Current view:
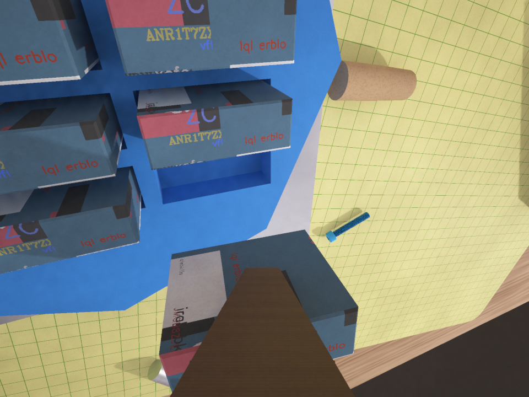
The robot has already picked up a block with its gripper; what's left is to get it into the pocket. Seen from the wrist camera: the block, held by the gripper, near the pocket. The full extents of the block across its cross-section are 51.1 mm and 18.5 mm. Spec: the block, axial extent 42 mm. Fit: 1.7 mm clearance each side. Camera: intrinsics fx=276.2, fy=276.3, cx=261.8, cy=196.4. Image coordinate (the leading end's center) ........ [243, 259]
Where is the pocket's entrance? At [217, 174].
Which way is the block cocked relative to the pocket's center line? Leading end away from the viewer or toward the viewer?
Away
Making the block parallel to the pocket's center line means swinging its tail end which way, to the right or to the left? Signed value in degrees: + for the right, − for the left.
4
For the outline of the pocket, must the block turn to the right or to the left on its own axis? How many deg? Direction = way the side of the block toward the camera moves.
1 degree right
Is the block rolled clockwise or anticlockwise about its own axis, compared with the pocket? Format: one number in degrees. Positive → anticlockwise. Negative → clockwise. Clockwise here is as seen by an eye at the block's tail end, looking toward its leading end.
1
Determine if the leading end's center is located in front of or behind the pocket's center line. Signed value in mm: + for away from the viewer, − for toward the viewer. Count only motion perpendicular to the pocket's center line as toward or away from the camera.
16.7
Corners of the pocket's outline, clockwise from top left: [151, 162], [270, 144], [270, 183], [162, 204]
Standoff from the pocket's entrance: 41.2 mm
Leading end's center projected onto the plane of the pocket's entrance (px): [221, 203]
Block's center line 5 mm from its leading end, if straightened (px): [246, 268]
